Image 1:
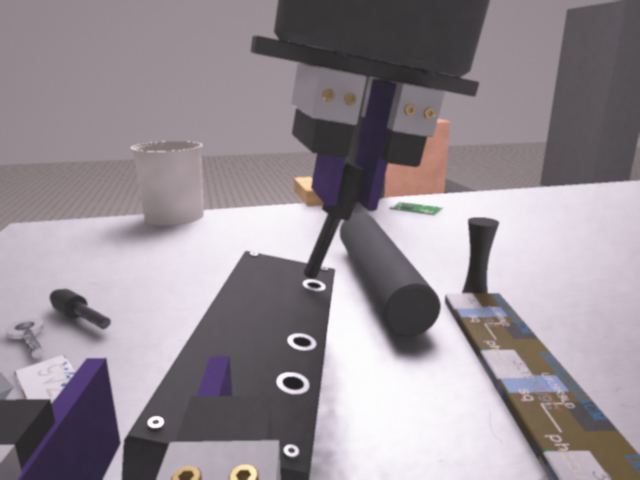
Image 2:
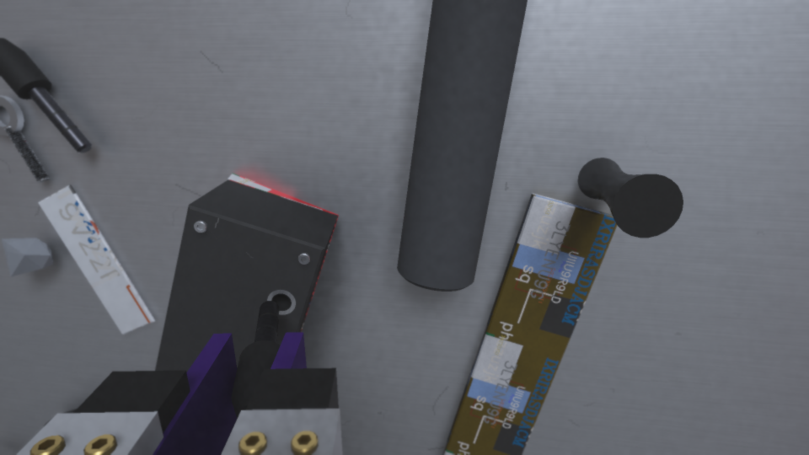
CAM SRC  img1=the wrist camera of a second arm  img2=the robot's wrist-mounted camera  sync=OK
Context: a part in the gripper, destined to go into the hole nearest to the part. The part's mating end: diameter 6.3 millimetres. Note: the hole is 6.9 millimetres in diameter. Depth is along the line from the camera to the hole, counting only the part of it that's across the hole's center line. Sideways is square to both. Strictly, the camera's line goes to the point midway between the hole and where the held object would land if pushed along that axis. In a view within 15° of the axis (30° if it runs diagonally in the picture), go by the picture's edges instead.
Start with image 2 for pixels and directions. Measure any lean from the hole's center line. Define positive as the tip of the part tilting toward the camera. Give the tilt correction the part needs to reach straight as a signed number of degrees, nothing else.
7

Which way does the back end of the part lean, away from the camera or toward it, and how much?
Toward the camera, 7 degrees.

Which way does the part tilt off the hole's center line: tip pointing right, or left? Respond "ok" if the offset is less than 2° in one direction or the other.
left

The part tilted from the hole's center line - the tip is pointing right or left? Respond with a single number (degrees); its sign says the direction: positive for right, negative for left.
-10

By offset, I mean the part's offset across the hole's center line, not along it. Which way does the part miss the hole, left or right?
left

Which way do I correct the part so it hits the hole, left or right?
right
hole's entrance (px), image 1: (314, 285)
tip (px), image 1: (309, 276)
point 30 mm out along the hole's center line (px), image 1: (327, 221)
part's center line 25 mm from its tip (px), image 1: (331, 224)
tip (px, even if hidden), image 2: (269, 307)
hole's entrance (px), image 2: (281, 302)
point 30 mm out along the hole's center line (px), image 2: (255, 355)
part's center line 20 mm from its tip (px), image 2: (265, 340)
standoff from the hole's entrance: 4.0 mm
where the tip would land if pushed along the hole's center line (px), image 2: (272, 301)
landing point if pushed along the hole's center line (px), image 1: (307, 284)

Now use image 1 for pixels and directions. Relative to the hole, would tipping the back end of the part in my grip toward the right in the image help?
No

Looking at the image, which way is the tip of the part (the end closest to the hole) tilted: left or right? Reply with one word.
left

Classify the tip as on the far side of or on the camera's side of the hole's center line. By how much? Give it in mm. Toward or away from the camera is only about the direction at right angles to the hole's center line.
0.8 mm to the camera's side

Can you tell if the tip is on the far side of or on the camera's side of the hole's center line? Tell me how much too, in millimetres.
0.8 mm to the camera's side
